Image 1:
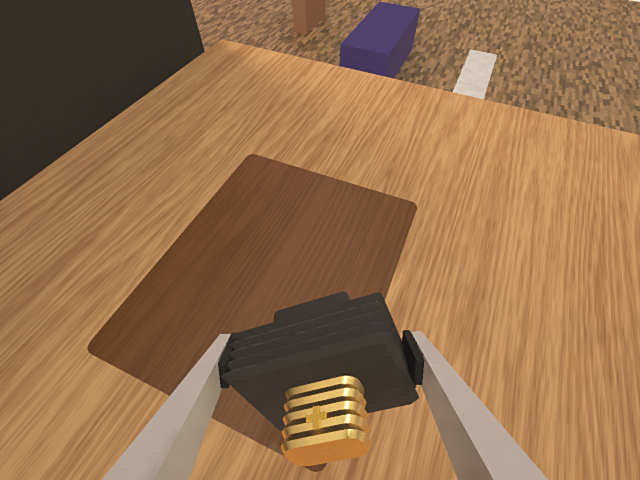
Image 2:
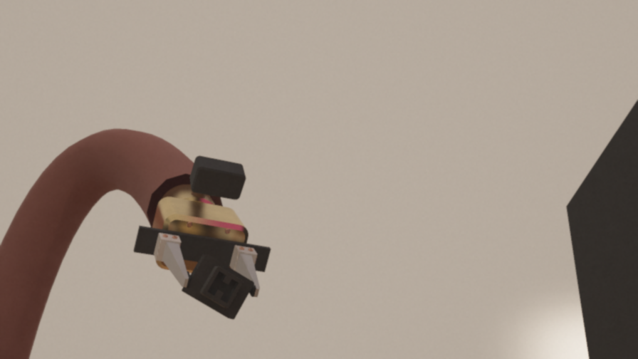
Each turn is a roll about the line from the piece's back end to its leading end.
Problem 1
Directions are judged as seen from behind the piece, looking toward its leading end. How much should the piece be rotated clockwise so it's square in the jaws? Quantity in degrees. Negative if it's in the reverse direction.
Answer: 21.8

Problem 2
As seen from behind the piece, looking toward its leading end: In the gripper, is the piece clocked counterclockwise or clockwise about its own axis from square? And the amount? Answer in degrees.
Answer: 21.8 deg counterclockwise
